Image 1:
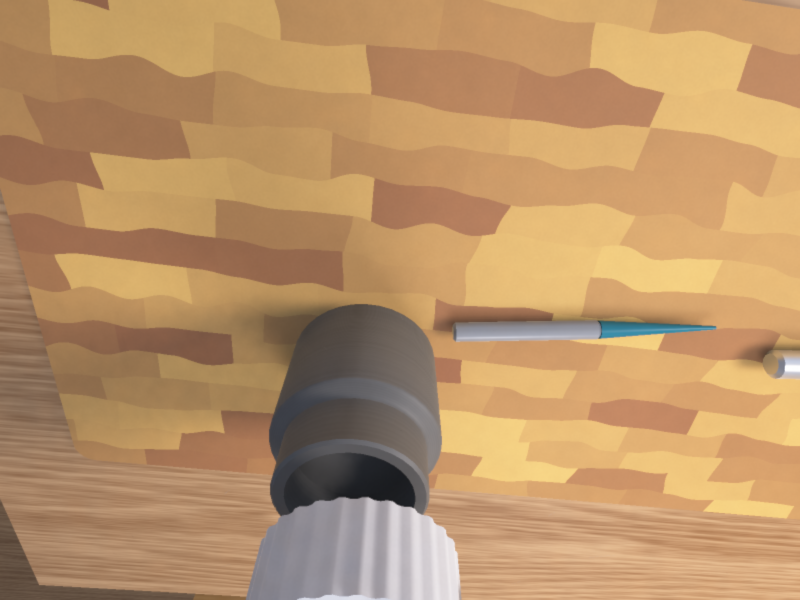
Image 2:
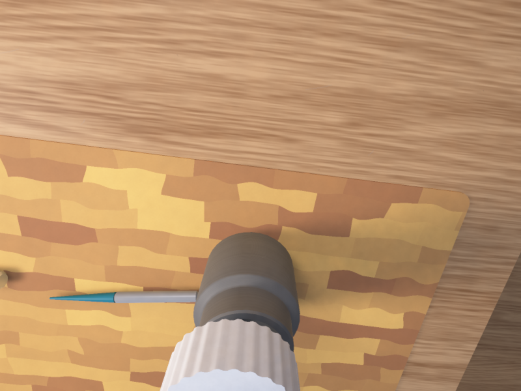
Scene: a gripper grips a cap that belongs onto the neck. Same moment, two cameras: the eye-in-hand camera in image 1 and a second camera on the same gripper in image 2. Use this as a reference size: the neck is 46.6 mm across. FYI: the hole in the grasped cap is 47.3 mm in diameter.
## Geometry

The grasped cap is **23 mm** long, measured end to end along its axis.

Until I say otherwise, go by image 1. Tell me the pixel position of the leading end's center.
(358, 560)
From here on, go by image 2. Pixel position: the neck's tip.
(244, 350)
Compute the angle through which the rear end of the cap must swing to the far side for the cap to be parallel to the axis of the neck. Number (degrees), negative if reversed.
2
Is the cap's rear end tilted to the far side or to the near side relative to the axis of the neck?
Near side
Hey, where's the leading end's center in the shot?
(233, 369)
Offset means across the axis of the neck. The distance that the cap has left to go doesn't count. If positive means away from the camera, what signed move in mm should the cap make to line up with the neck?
+5 mm
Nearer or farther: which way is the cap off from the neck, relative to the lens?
Nearer
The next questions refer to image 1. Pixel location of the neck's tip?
(349, 499)
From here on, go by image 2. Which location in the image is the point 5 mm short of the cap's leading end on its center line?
(232, 380)
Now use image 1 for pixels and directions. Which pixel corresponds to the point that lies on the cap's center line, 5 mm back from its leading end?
(357, 578)
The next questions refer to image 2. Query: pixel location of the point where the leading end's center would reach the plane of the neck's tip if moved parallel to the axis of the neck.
(236, 341)
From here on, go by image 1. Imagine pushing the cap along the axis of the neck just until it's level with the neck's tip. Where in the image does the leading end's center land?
(362, 511)
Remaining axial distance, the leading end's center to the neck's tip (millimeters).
15 mm
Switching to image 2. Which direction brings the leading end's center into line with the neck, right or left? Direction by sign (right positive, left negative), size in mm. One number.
4
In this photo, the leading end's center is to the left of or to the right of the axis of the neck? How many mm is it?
Left, 4 mm
